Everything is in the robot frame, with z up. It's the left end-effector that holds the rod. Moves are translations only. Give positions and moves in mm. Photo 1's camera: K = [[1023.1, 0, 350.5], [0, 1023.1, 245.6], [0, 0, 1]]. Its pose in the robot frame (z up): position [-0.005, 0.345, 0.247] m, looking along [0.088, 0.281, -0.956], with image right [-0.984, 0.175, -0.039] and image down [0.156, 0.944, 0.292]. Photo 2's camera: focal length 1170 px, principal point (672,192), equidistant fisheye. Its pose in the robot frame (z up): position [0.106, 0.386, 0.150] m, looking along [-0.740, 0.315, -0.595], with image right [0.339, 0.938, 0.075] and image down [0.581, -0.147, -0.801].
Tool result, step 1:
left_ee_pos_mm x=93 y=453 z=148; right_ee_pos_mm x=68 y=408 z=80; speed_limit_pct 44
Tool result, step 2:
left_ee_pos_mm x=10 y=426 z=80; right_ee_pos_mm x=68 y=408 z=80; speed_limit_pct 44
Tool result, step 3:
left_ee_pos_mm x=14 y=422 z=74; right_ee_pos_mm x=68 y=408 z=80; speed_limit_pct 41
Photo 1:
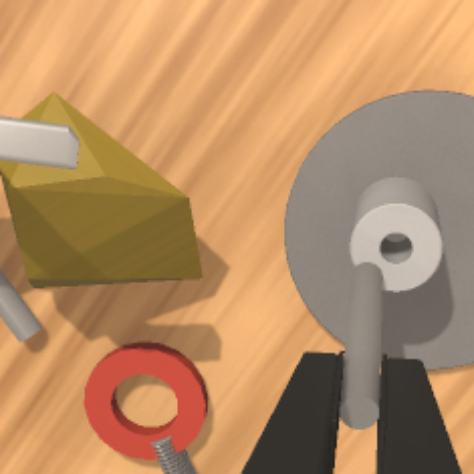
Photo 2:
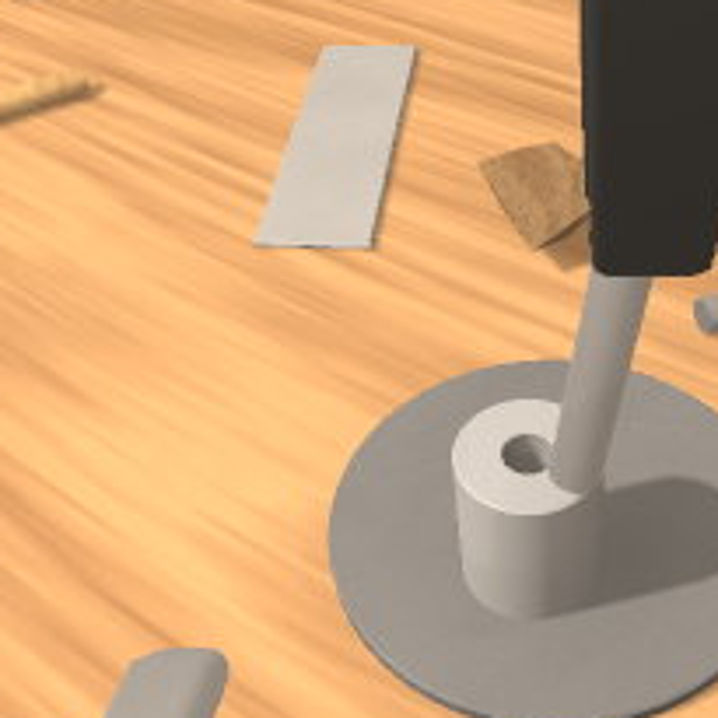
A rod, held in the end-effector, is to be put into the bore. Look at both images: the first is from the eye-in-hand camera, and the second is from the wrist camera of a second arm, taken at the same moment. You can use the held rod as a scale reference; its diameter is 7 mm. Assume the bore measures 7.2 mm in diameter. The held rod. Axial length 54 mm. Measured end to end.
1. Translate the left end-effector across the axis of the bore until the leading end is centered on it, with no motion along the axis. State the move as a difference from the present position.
x=-7 y=-4 z=0
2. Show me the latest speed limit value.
41%
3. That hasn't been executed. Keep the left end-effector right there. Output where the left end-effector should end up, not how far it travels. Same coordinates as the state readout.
x=14 y=422 z=74
